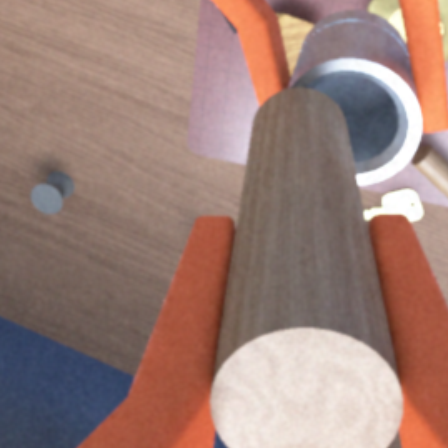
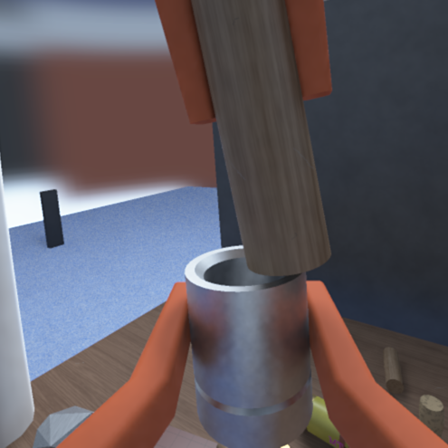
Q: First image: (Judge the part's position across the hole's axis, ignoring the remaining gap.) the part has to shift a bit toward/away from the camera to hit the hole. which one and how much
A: toward, 3 mm
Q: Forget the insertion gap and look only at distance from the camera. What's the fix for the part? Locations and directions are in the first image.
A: Move it toward the camera.
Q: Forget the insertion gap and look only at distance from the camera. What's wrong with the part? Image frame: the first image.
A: Too far from the camera.
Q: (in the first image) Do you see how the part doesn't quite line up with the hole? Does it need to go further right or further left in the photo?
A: It needs to go further right.
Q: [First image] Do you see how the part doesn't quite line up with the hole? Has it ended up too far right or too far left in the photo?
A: It's ended up too far left.
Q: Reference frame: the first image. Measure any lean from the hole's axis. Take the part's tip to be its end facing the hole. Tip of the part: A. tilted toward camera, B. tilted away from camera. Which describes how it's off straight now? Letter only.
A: B
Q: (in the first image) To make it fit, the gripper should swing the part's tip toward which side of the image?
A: Right
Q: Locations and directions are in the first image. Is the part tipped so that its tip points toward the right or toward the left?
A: Its tip points toward the left.
